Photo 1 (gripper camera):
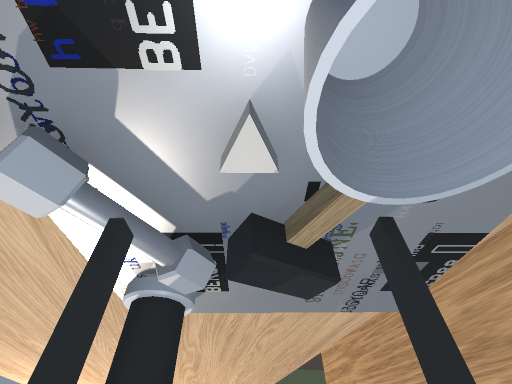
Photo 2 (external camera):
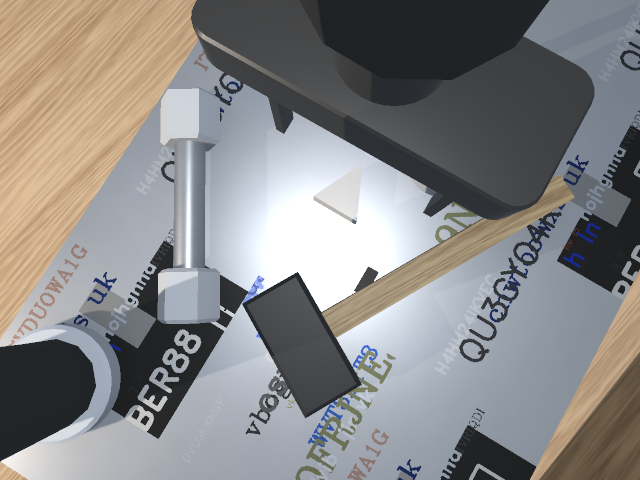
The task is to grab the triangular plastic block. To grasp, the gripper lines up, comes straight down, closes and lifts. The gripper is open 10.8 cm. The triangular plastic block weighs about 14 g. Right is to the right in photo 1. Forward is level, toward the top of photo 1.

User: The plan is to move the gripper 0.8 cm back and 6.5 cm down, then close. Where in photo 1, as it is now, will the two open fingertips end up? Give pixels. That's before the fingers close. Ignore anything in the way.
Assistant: (167, 150) and (334, 150)

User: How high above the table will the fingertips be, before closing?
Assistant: 1.4 cm

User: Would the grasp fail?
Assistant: No.

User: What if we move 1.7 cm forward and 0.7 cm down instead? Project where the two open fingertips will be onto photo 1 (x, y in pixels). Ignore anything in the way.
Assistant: (122, 185) and (379, 184)

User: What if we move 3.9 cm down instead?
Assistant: (154, 167) and (349, 167)

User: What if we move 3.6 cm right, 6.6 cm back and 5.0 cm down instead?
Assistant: (229, 224) and (370, 224)

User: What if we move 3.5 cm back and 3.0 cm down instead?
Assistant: (165, 220) and (339, 219)
